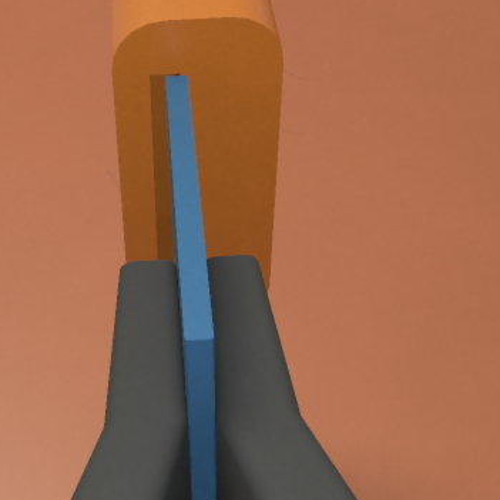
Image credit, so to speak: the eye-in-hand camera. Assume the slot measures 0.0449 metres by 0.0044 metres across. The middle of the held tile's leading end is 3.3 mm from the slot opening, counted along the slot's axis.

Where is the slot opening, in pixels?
[168, 194]
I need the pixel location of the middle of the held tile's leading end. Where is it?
[181, 196]
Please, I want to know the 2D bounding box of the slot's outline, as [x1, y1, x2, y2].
[149, 73, 184, 293]
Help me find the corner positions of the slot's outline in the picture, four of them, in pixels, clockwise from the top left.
[149, 75], [180, 73], [184, 292], [159, 293]
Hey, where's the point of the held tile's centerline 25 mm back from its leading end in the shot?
[190, 310]
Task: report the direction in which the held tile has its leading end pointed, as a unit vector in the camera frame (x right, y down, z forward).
[-0.02, -0.67, 0.75]
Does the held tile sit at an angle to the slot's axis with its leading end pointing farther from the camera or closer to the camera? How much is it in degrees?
1.9° farther
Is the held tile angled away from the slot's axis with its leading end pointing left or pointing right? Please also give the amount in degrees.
0.4° right
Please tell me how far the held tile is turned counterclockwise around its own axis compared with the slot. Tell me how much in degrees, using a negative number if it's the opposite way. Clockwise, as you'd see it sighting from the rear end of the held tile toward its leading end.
0.9
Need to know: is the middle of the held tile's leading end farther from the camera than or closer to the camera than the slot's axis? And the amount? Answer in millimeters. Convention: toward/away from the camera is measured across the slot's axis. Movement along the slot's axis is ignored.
2 mm closer
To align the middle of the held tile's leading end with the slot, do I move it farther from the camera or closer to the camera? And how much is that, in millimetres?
2 mm farther
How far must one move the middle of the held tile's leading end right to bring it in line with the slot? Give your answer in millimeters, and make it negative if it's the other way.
-2
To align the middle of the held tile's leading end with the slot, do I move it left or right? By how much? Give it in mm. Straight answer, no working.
2 mm left
